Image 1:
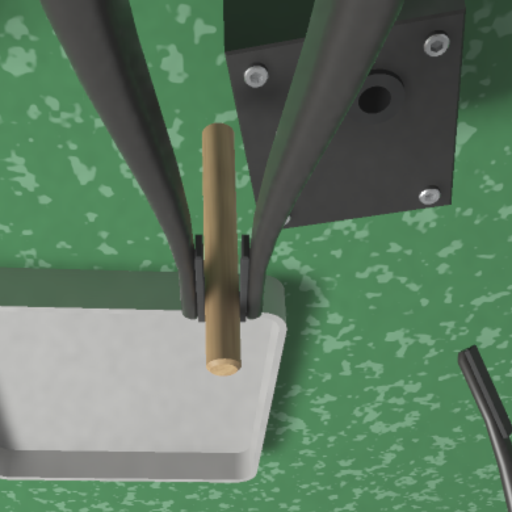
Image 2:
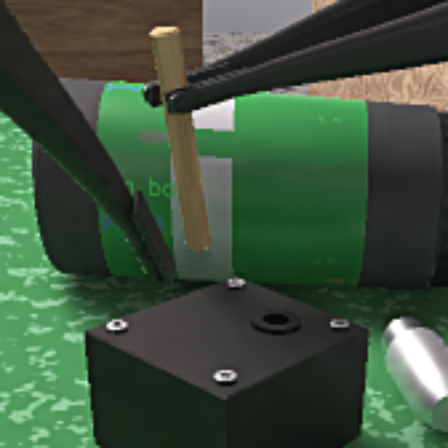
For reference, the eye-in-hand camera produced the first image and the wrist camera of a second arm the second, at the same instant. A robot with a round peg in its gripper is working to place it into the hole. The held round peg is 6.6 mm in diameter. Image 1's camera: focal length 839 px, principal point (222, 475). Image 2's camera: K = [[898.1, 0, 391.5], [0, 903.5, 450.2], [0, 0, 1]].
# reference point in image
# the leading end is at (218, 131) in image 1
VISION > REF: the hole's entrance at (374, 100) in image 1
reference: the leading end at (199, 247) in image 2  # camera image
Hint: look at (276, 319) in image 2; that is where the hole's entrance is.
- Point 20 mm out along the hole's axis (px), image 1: (384, 169)

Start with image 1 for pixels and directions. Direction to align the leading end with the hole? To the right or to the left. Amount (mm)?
33 mm right
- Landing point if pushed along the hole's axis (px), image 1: (217, 104)
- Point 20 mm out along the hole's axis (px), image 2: (278, 241)
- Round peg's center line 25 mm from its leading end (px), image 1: (220, 236)

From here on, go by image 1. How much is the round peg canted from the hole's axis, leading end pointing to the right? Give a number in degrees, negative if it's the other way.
+1
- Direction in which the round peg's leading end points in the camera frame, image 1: [-0.02, -0.95, 0.31]
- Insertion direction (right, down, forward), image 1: [-0.02, -0.89, 0.45]

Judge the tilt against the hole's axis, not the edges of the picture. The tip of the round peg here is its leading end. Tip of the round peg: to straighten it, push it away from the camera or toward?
Away
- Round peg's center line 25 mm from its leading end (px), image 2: (184, 154)
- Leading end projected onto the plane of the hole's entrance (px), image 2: (200, 276)
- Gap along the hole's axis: 8 mm

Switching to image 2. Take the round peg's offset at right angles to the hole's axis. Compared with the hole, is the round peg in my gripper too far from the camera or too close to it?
It's too far from the camera.

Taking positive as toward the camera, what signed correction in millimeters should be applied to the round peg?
+26 mm
